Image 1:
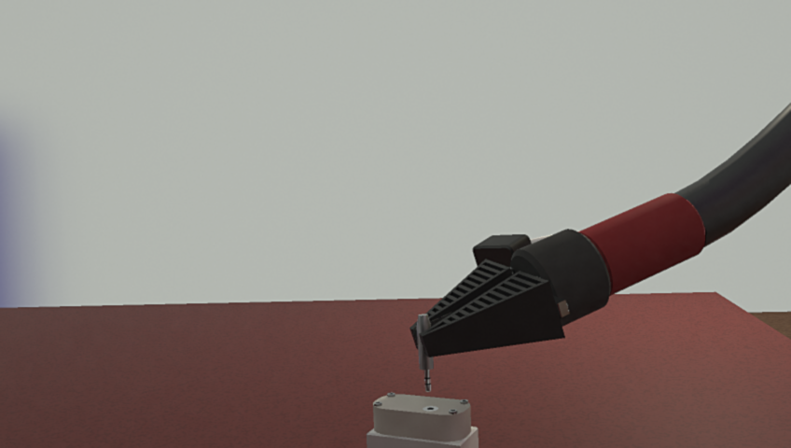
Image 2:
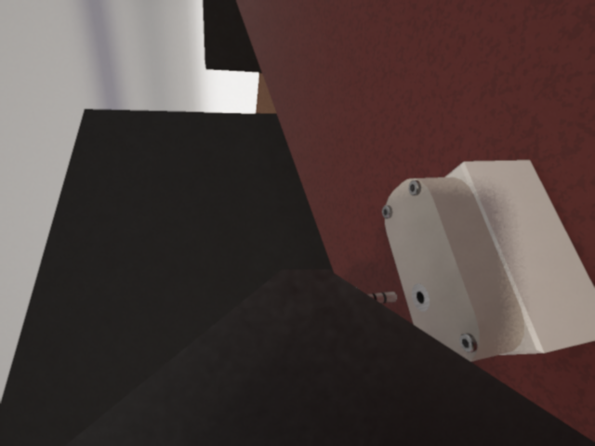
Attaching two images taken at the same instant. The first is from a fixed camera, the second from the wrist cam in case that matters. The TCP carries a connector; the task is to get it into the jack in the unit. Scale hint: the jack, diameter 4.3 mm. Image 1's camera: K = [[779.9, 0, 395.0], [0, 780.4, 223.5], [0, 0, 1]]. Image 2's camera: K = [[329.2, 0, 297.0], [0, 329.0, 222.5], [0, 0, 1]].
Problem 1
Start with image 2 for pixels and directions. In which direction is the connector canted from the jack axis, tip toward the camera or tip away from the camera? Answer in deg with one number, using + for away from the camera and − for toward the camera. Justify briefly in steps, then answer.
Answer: If it were straight, the connector would be seen about 59° from end-on
It's seen about 57° from end-on
Its tail end leans 59 - 57 = 2° toward the camera, so its tip points away from the camera
=> 2

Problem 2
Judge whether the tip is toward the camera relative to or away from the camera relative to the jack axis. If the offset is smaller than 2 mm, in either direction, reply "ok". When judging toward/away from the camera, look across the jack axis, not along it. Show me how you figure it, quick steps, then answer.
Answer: Image 2: tip at [394, 296], jack at [420, 297]
Image 1: tip at [428, 391], jack at [430, 408]
Let g be the gap along the axis, d the offset away from image 2's camera, and s the offset downward in image 2
s ≈ -1.5 mm
In image 2 it looks 7.7 mm out along the axis: 0.82 g + 0.57 d = 7.7
In image 1 it looks 10.2 mm out along the axis: 0.95 g - 0.27 d - 0.15 s = 10.2
Solving: g = 10.2 mm, d = -1.1 mm
=> ok
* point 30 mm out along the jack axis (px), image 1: [428, 359]
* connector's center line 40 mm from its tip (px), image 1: [423, 325]
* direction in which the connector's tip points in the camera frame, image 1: [0.07, 1.00, 0.04]
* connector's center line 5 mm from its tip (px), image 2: [381, 298]
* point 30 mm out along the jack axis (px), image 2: [339, 310]
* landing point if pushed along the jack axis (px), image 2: [421, 292]
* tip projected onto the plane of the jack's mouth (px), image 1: [429, 407]
